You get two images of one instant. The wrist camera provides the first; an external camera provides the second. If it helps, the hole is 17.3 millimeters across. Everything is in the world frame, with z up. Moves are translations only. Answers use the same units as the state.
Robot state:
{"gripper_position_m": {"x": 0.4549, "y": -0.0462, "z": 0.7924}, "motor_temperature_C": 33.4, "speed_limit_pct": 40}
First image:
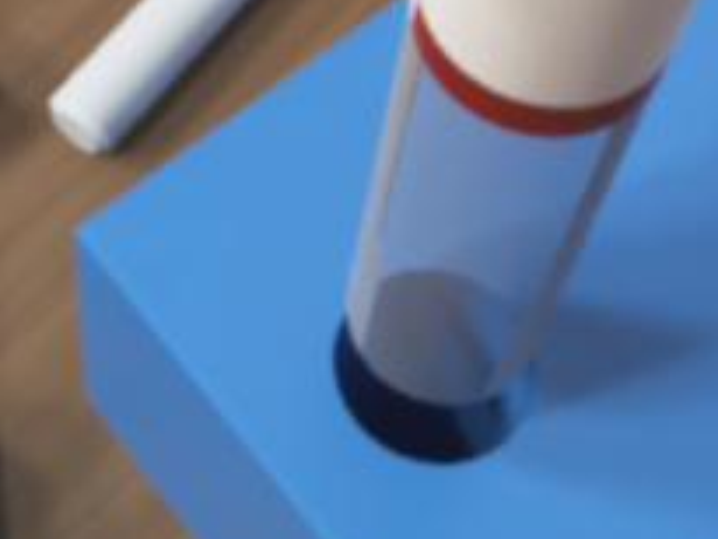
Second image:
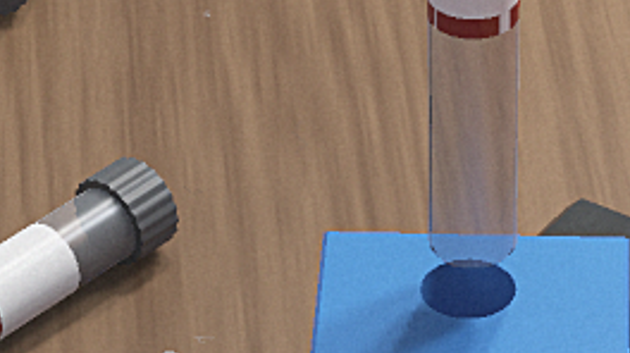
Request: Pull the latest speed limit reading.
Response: 40%
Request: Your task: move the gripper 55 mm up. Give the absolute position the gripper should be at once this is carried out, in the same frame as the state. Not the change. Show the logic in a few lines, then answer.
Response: Now at {"x": 0.4549, "y": -0.0462, "z": 0.7924}
Move by {"x": 0.0000, "y": 0.0000, "z": 0.0550}
x: 0.4549 + 0.0000 = 0.4549
y: -0.0462 + 0.0000 = -0.0462
z: 0.7924 + 0.0550 = 0.8474
Final answer: {"x": 0.4549, "y": -0.0462, "z": 0.8474}
